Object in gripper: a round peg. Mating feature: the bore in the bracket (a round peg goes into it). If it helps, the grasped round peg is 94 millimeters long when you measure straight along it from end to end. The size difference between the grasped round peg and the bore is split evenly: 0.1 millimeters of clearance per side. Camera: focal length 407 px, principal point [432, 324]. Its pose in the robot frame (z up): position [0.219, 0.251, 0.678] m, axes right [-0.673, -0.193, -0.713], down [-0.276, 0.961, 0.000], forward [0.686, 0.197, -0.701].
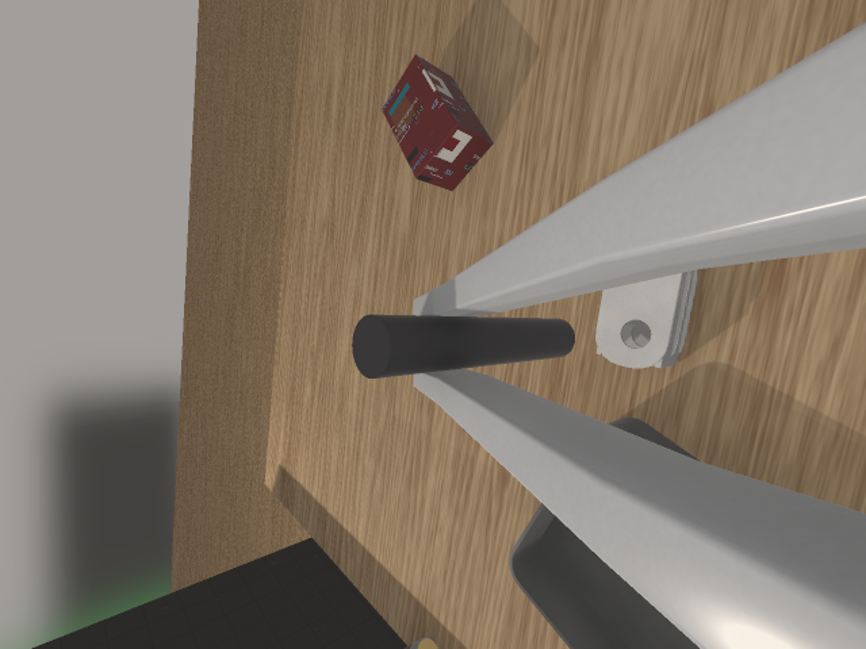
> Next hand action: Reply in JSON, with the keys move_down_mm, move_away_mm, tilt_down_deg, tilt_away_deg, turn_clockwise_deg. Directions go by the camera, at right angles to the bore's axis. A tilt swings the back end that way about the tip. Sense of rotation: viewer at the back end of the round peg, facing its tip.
{"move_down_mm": -0.1, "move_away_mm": 0.0, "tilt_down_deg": 0, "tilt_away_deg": 0, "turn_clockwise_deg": 0}

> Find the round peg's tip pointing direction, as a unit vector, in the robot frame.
[0.00, 0.00, -1.00]

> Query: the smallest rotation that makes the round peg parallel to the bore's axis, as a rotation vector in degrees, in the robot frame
[0, 0, 0]
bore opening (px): [635, 334]
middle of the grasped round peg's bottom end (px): [556, 338]
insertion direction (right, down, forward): [0.71, 0.00, 0.70]
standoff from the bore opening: 89 mm
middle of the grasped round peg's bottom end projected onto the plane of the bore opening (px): [635, 334]
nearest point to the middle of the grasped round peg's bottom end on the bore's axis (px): [556, 337]
